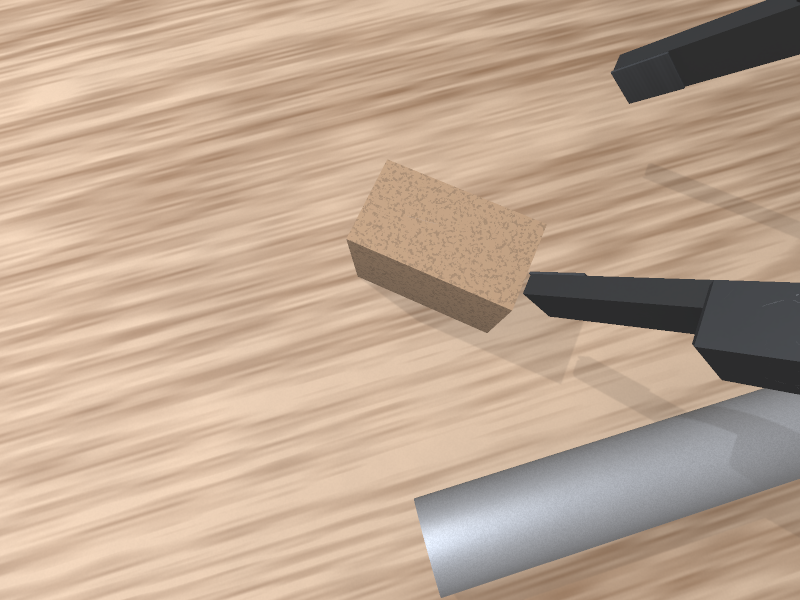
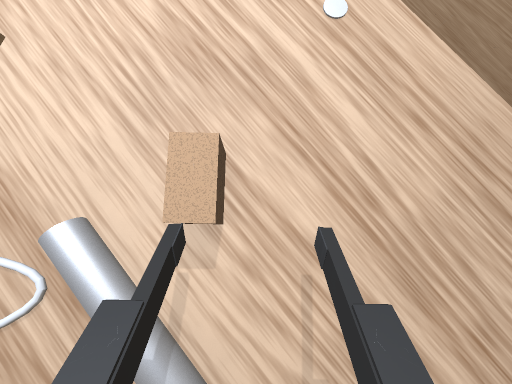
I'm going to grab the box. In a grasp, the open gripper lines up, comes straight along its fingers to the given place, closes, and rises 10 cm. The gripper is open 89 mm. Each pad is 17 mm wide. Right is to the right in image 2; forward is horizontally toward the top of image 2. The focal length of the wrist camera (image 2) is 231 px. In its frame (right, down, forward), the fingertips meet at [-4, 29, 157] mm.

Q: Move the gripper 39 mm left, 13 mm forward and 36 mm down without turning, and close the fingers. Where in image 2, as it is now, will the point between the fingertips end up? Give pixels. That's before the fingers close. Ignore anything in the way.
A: [204, 217]

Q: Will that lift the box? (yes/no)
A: yes
